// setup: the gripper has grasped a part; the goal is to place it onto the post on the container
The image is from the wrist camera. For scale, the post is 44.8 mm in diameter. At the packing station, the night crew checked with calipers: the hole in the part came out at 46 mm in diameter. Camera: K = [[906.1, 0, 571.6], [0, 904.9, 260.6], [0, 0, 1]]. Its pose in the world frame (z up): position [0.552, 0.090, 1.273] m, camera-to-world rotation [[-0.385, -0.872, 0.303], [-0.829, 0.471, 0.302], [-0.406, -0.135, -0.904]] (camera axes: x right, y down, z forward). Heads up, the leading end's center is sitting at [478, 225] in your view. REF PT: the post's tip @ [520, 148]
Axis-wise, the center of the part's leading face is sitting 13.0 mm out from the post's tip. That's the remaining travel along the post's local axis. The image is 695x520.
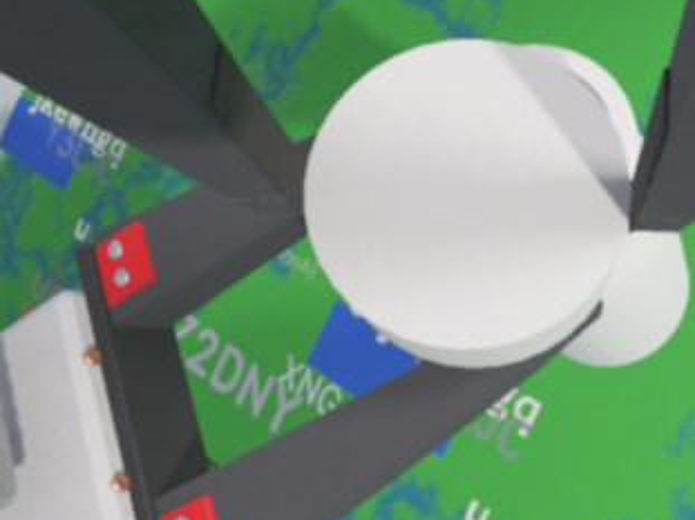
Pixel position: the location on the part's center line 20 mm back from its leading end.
[469, 188]
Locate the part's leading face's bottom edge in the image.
[474, 367]
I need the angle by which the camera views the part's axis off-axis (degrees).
17°
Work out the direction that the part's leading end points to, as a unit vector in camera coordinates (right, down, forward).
[-0.03, 0.25, 0.97]
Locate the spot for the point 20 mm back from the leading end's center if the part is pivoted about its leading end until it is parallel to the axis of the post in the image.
[441, 188]
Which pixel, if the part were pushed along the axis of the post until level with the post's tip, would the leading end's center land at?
[497, 245]
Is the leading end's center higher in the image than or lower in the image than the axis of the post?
lower
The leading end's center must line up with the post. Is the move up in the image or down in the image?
up
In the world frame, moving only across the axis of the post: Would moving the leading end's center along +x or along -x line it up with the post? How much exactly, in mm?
+x, 16 mm
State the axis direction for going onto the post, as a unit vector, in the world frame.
[0.00, 0.26, -0.97]
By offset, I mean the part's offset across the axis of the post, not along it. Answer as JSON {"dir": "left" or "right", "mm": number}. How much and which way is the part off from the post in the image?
{"dir": "left", "mm": 4}
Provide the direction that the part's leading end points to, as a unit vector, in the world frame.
[0.09, 0.44, -0.90]
